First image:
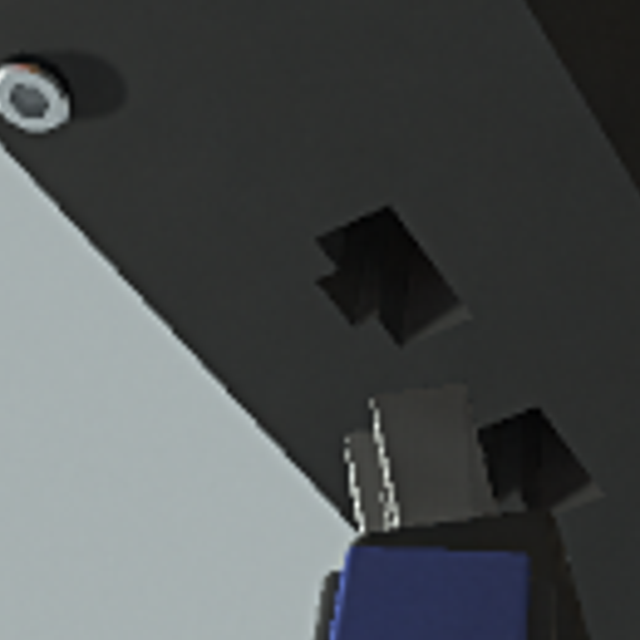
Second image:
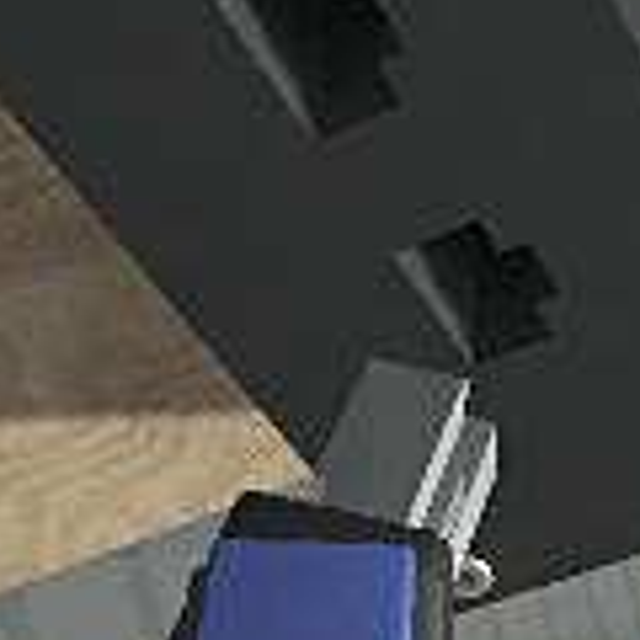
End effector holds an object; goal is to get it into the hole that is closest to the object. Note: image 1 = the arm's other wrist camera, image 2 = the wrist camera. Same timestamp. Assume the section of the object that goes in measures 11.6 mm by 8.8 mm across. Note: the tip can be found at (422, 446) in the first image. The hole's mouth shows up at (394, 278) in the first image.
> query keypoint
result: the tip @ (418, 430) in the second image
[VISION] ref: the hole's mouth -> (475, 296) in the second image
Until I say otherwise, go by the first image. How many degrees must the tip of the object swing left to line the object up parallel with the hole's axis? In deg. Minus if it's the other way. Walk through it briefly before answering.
Tip at (422, 446)
10 mm back along its center line: (444, 544)
If it were straight, that would be at (410, 546)
The difference has a component of 33.8 px right
At about 14.29 px/mm, that's 33.8 / 14.29 = 2.4 mm
Its back end leans asin(2.4 / 10) = 14° that way, so its tip points left
=> -14
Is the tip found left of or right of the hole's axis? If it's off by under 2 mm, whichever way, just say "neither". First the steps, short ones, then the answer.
Tip at (422, 446), hole at (394, 278)
Gap along the axis ≈ 16.1 mm
Pushed straight in, it lands at (439, 301)
Its miss has a component of 47.2 px right
Scale that way ≈ 12.89 px/mm
Offset = 47.2 / 12.89 = 3.7 mm
=> right
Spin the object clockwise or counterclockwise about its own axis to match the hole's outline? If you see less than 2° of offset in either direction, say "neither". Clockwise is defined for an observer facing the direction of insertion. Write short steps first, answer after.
Across its tip, its midline runs from (362, 454) to (481, 438)
Matched to the hole, that would run from (372, 474) to (472, 417)
So it's rolled about 30° clockwise
=> counterclockwise
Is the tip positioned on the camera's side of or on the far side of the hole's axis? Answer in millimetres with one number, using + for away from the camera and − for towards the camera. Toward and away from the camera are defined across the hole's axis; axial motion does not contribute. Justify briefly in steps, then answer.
The first image: tip at (422, 446), hole at (394, 278)
The second image: tip at (418, 430), hole at (475, 296)
Let g be the gap along the axis, d the offset away from the first image's camera, and s the offset to the right in the first image
s ≈ 3.7 mm
In the first image it looks 11.4 mm out along the axis: 0.64 g + 0.77 d - 0.02 s = 11.4
In the second image it looks 9.0 mm out along the axis: 0.65 g - 0.75 d - 0.11 s = 9.0
Solving: g = 16.2 mm, d = 1.5 mm
=> 1.5
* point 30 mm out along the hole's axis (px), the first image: (353, 567)
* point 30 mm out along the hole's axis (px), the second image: (460, 607)
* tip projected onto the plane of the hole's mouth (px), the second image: (429, 272)
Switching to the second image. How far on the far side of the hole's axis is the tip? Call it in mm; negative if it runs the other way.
-1.9
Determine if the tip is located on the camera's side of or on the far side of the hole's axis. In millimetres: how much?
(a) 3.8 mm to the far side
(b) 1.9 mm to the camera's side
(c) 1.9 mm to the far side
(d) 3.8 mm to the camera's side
b
